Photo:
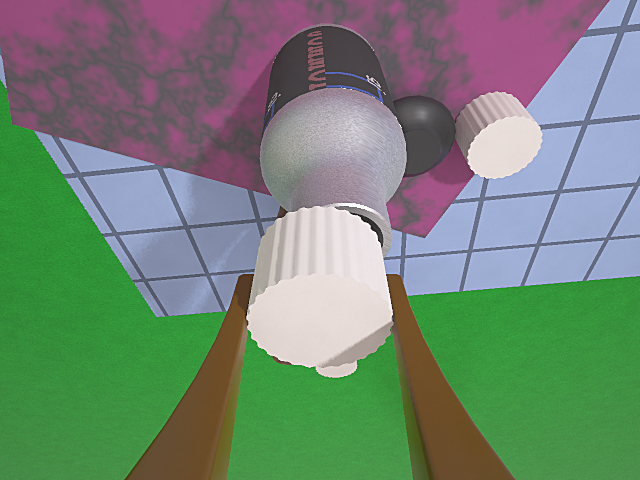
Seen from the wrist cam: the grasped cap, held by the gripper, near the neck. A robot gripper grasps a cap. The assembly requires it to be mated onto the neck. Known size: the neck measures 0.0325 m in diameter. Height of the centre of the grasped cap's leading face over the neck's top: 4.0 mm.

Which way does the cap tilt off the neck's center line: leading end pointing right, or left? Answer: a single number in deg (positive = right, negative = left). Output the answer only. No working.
1.4
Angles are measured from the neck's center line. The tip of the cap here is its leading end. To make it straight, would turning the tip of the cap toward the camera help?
Yes
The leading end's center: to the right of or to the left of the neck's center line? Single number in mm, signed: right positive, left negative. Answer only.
-6.7
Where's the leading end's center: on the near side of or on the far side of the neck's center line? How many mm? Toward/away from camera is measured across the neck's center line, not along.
Far side, 0.5 mm
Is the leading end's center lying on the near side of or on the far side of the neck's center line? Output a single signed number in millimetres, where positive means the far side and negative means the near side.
0.5
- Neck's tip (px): (340, 244)
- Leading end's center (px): (319, 256)
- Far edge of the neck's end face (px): (342, 276)
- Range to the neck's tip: 12.8 cm
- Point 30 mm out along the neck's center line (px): (348, 326)
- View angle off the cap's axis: 41.8°
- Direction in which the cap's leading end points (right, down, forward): [0.00, -0.64, 0.77]
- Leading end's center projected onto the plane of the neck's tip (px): (319, 247)
